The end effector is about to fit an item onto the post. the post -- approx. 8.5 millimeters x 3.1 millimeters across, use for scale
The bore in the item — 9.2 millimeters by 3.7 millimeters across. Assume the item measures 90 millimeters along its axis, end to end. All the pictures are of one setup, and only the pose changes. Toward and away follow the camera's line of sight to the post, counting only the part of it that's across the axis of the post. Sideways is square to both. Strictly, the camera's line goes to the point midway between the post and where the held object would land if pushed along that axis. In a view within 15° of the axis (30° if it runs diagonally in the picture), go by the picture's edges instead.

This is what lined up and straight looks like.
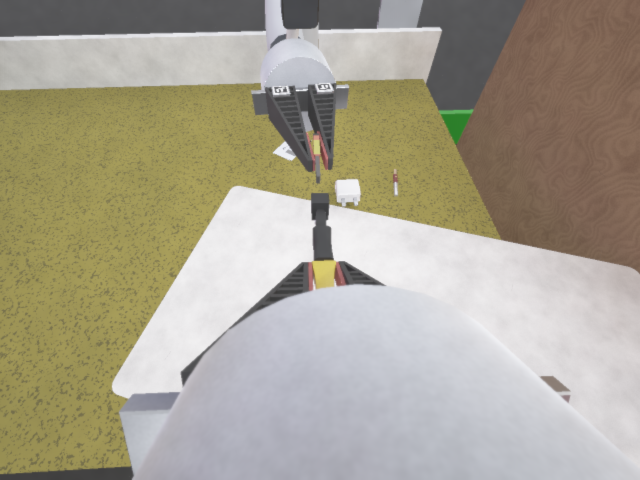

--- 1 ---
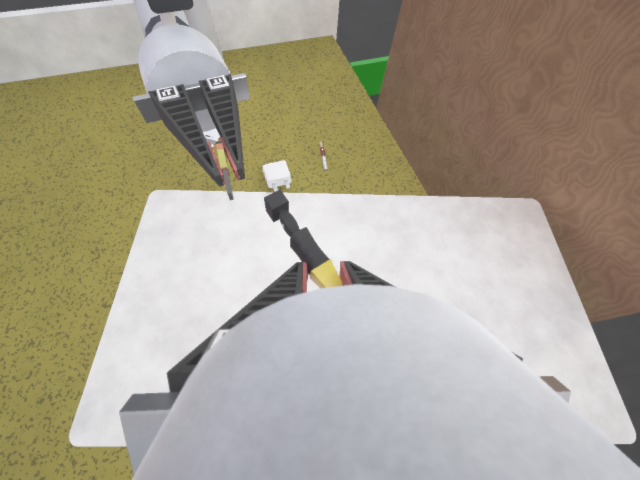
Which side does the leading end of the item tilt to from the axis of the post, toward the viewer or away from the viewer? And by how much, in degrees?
7° toward
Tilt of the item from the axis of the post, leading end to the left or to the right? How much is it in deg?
17° left
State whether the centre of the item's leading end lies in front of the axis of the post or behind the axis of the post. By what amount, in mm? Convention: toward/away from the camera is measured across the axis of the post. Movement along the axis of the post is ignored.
15 mm in front
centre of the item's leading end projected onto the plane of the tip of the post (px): (265, 175)
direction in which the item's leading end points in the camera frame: [-0.56, -0.78, 0.29]

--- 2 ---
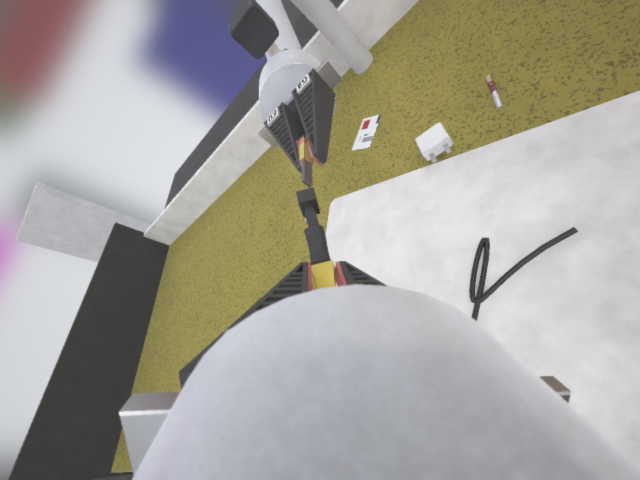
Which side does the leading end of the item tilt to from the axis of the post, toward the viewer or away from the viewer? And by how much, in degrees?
6° toward
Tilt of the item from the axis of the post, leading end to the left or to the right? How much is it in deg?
9° left
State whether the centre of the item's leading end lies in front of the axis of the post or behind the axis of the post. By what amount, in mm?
0 mm
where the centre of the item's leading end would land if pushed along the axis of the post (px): (306, 184)
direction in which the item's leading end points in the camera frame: [-0.19, -0.85, 0.50]

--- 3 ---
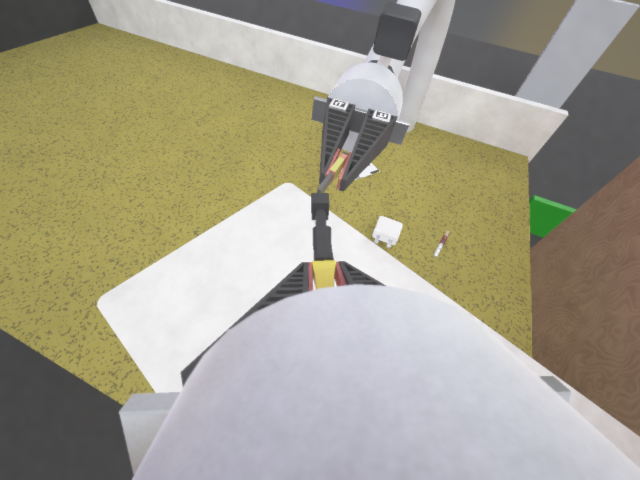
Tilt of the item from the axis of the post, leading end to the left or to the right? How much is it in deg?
26° left
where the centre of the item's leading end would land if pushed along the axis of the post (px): (323, 195)
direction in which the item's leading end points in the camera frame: [-0.04, -0.80, 0.60]

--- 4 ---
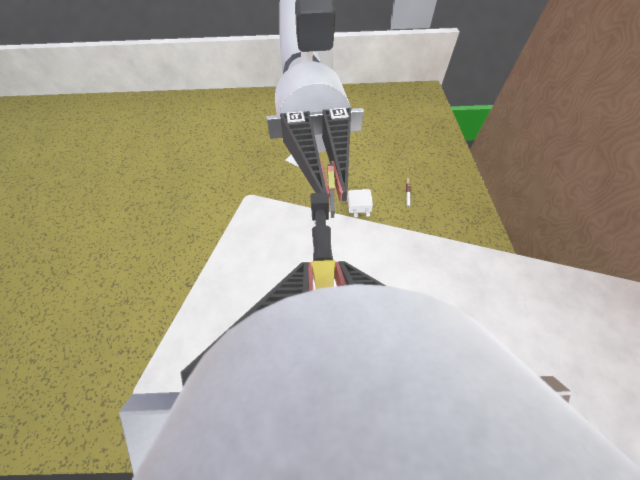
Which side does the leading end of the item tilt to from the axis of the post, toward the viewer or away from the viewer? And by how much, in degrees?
2° away
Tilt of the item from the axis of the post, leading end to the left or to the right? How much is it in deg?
2° left
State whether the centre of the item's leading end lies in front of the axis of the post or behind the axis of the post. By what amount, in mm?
20 mm in front
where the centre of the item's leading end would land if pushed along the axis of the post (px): (319, 198)
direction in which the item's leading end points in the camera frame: [-0.04, -0.80, 0.60]
